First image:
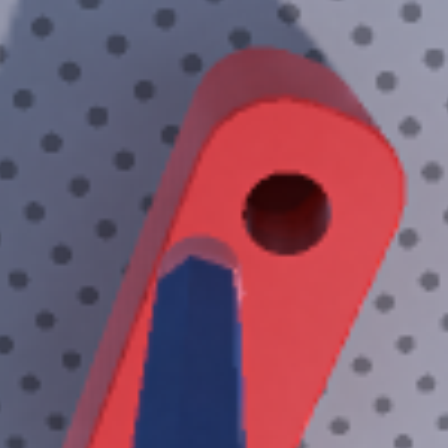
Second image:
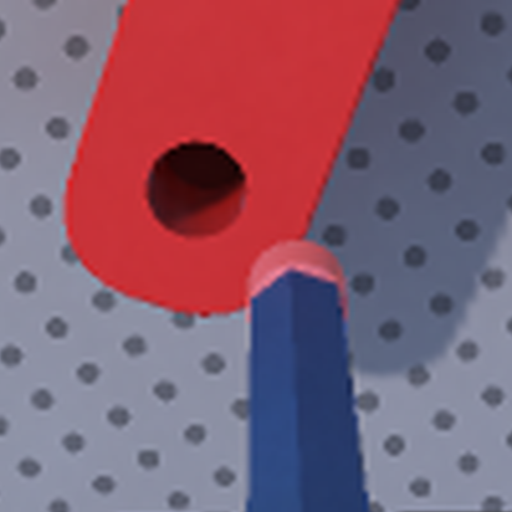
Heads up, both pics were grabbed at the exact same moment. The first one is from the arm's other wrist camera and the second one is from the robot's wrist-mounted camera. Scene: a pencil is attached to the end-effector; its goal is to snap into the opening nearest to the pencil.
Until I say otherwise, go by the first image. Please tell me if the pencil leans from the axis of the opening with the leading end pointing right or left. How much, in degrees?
1 degree right
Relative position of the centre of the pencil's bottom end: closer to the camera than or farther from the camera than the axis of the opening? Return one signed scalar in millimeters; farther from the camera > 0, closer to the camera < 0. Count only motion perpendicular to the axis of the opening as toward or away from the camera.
-3
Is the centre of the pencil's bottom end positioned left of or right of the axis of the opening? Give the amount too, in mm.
12 mm left
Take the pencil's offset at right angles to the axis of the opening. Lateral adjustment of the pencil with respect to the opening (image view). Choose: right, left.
Right
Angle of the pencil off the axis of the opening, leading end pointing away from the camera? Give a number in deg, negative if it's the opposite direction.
+1
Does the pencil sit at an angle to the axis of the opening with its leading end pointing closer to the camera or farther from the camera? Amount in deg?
1 degree farther
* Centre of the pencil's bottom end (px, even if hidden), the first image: [200, 272]
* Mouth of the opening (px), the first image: [287, 214]
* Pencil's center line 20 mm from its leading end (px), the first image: [196, 330]
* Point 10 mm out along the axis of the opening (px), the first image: [292, 234]
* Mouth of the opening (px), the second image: [196, 190]
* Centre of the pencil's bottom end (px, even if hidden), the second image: [296, 281]
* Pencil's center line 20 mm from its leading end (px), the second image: [301, 360]
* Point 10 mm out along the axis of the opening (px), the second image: [190, 213]
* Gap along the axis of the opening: 31 mm
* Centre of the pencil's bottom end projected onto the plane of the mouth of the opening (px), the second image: [299, 199]
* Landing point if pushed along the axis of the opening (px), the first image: [197, 204]
